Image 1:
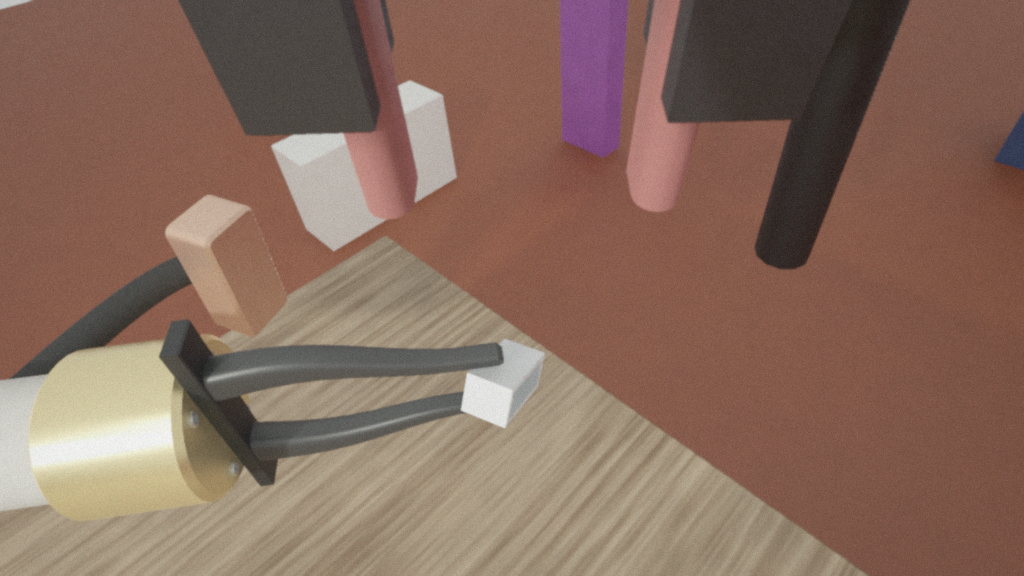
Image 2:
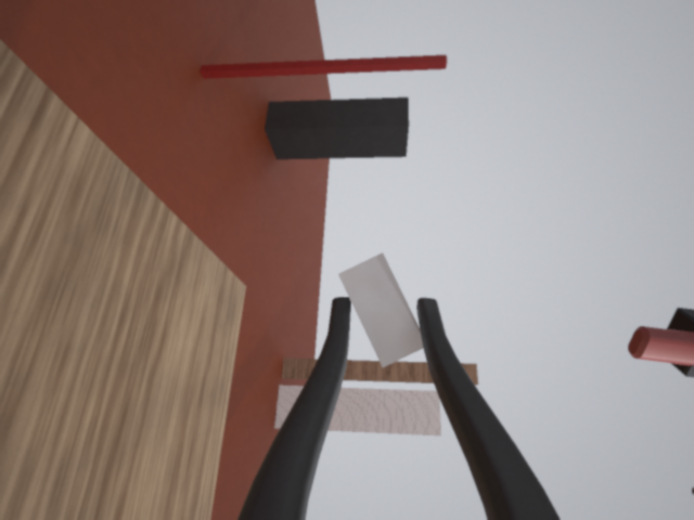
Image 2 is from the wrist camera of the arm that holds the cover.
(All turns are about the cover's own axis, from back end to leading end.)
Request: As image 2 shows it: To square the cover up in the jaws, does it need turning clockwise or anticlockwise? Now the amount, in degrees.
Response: 26 degrees clockwise
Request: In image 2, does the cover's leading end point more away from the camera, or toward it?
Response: Away
